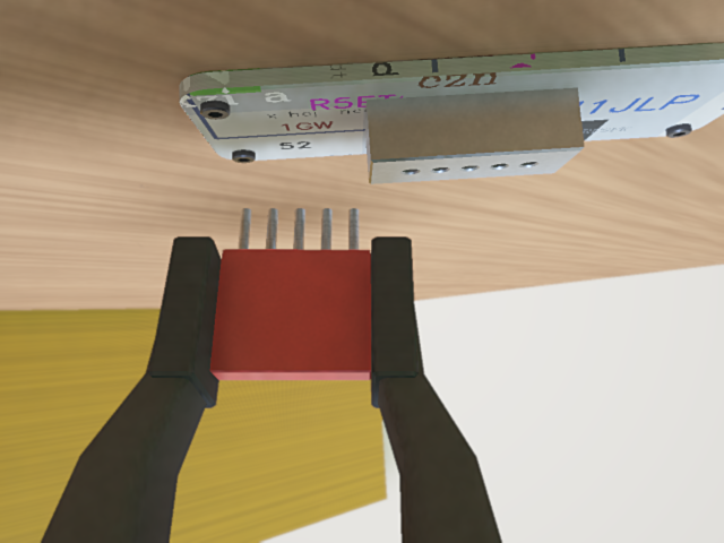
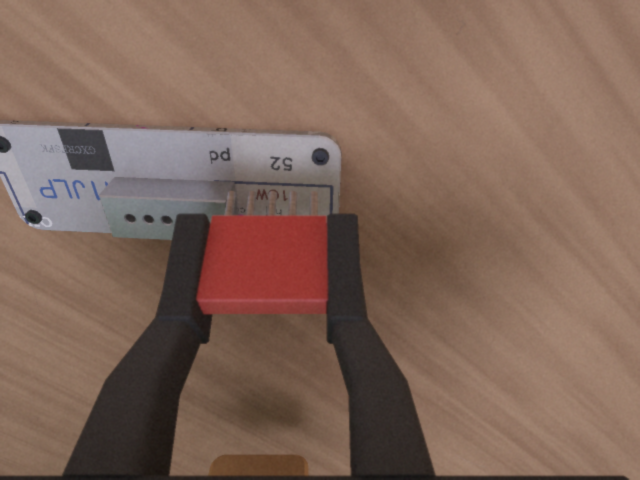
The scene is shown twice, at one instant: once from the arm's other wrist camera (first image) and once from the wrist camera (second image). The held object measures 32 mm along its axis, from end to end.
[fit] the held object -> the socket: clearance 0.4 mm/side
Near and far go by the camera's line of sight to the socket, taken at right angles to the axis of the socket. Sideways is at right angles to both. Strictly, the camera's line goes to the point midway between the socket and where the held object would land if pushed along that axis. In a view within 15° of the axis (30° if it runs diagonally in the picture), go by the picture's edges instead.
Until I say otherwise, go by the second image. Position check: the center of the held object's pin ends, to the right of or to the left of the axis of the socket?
Right
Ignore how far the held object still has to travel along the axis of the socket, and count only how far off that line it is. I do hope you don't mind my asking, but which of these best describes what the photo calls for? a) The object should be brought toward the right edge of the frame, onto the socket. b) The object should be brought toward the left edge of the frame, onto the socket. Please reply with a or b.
b
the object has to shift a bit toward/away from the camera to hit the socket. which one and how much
away, 24.1 mm
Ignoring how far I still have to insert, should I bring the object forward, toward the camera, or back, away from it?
I should bring it back.
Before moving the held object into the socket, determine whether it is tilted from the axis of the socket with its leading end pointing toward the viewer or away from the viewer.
Toward
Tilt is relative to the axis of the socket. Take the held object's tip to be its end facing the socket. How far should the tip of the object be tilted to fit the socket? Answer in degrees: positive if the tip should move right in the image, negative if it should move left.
+11°
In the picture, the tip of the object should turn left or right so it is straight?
right
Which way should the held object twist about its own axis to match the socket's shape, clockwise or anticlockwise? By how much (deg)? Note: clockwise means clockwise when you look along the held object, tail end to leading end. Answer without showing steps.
0°
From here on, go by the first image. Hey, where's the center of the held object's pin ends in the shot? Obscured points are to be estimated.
[300, 210]
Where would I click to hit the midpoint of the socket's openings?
[469, 168]
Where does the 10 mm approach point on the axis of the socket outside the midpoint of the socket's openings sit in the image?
[474, 225]
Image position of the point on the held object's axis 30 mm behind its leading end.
[293, 366]
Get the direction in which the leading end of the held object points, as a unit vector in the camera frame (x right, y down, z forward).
[0.00, -0.92, 0.39]
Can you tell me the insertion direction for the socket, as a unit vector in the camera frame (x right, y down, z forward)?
[-0.06, -0.99, 0.11]
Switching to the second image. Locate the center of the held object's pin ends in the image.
[273, 193]
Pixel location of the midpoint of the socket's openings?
[166, 220]
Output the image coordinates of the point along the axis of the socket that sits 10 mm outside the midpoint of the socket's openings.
[153, 242]
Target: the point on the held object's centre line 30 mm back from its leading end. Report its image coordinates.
[264, 300]
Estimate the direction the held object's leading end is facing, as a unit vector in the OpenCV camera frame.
[0.00, -0.80, 0.59]
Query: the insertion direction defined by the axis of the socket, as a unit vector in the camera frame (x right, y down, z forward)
[0.06, -0.60, 0.80]
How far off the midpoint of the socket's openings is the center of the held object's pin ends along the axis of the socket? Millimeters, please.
2.9 mm
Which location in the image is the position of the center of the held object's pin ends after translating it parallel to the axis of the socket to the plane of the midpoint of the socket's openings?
[274, 187]
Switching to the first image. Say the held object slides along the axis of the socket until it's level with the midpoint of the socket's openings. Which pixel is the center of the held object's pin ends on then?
[299, 195]
